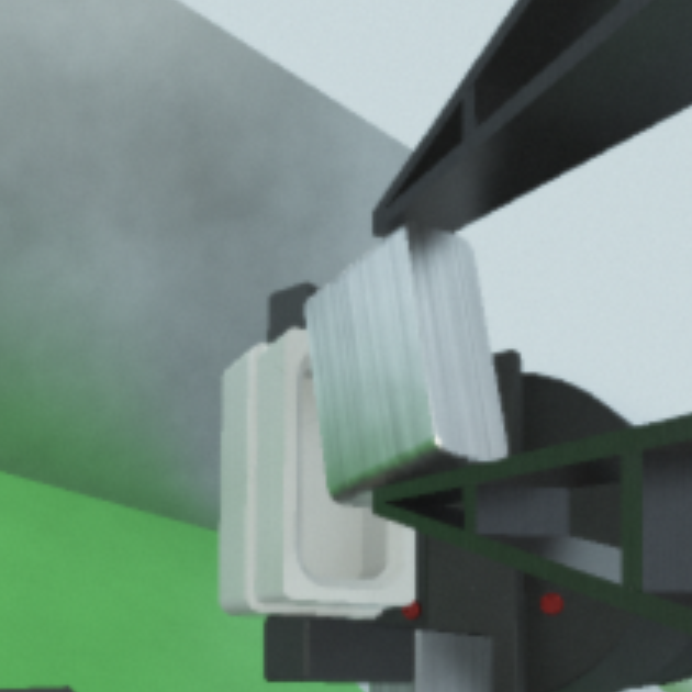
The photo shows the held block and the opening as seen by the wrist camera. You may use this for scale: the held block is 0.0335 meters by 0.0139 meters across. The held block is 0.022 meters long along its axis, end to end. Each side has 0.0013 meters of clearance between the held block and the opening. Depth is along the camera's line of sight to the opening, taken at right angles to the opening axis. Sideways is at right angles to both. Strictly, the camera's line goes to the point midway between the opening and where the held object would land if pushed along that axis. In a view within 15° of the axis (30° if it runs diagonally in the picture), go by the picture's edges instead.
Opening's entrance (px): (351, 468)
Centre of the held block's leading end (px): (349, 403)
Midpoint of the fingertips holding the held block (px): (402, 365)
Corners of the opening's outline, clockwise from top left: (308, 355), (394, 369), (394, 580), (306, 574)
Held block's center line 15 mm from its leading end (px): (420, 361)
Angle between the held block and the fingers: 17°
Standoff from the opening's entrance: 9.9 mm
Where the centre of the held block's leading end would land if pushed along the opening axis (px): (318, 420)

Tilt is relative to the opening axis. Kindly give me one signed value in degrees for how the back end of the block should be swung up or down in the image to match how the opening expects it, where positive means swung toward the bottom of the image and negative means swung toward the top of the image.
+2°

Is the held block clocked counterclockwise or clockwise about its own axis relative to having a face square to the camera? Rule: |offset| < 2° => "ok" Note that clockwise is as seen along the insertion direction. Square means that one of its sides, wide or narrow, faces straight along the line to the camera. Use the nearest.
Clockwise

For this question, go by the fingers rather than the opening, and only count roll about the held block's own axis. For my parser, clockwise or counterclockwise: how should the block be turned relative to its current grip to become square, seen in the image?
counterclockwise

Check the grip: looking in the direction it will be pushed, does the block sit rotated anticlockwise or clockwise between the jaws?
It sits rotated clockwise between the jaws.

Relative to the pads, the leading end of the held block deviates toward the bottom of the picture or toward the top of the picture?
Down

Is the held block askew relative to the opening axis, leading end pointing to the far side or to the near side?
Near side

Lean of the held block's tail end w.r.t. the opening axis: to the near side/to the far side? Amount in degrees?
Far side, 13°

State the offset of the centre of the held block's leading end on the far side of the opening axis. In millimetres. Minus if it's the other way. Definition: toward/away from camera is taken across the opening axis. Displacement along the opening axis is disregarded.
-2.0

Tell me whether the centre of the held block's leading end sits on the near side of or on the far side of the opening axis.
Near side

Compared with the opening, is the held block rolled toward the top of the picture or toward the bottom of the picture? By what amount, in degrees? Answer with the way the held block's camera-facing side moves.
Down, 3°

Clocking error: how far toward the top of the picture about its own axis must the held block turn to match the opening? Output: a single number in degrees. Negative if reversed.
3
